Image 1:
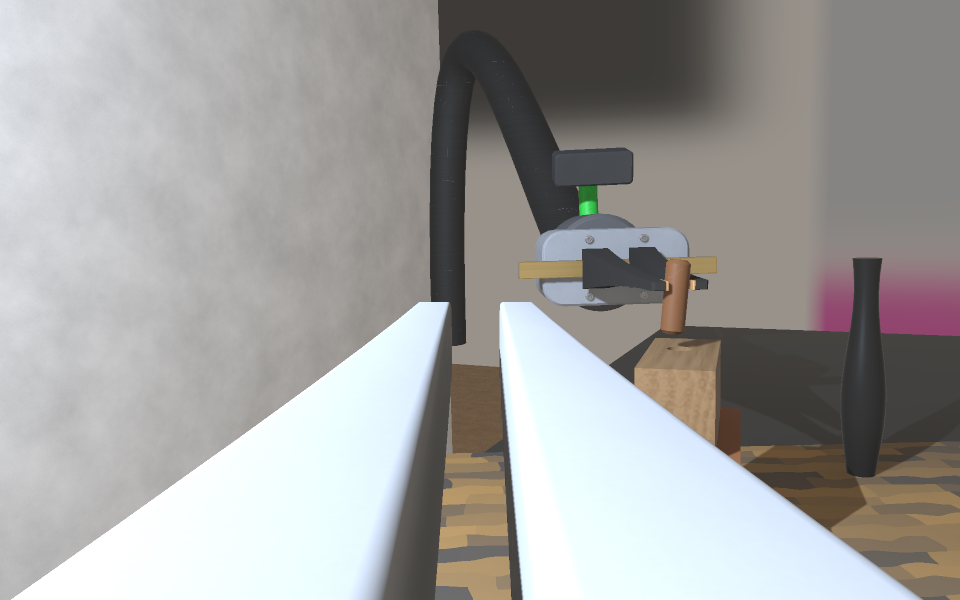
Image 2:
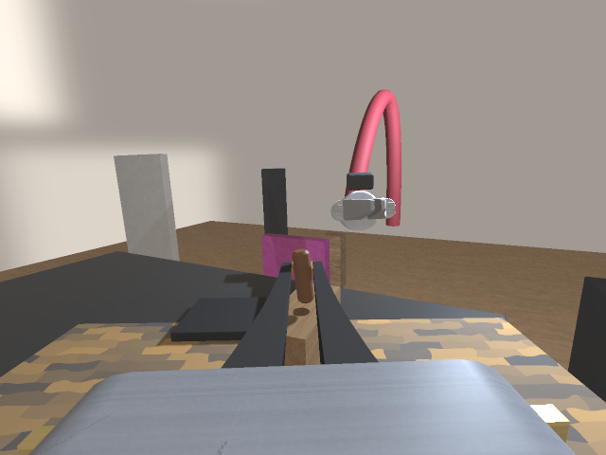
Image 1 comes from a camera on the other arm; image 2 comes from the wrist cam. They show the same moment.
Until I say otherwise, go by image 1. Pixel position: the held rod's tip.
(672, 333)
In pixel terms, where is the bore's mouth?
(679, 348)
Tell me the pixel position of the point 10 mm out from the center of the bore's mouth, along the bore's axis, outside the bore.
(679, 326)
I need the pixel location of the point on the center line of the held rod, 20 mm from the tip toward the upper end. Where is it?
(676, 289)
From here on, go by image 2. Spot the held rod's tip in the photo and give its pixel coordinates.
(306, 300)
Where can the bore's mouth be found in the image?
(300, 311)
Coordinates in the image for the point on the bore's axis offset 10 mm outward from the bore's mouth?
(300, 297)
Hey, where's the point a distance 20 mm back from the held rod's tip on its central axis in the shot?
(302, 271)
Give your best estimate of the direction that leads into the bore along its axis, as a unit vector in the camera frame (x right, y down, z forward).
[0.02, 0.98, 0.21]
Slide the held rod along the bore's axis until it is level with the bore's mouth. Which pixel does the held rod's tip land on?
(306, 311)
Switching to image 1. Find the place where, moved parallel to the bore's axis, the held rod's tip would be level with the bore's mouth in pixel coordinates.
(672, 349)
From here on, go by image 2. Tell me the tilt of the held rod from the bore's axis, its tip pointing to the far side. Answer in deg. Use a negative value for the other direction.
-0.3
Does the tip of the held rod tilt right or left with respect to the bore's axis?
Right
